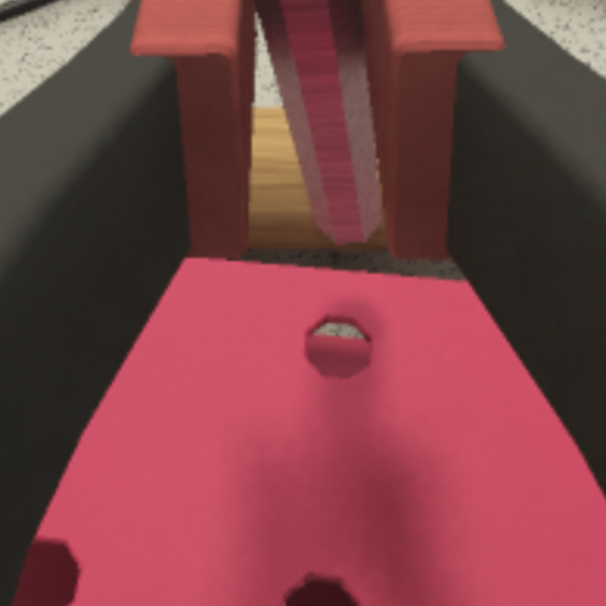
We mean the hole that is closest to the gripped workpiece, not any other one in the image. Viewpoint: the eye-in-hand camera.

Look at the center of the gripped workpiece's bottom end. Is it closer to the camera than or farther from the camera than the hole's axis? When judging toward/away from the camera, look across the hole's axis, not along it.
Farther
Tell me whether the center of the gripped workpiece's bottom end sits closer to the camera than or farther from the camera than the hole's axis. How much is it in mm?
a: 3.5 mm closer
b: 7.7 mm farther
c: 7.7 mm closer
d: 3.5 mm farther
b
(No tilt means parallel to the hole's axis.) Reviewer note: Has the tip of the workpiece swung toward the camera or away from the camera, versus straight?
The tip has swung 18° away from the camera.
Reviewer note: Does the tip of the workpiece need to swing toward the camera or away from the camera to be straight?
The tip needs to swing 18° toward the camera.
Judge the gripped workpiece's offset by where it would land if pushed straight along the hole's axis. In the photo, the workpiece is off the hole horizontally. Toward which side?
The right side
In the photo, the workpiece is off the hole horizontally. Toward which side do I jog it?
The left side
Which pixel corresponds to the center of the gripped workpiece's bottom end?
(348, 211)
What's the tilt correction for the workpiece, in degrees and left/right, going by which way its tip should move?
4° left
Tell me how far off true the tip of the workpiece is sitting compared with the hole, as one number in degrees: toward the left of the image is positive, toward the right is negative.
-4°
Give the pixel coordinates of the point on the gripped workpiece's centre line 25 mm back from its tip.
(338, 155)
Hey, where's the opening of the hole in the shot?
(338, 346)
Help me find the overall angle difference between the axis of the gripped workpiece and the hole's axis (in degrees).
18
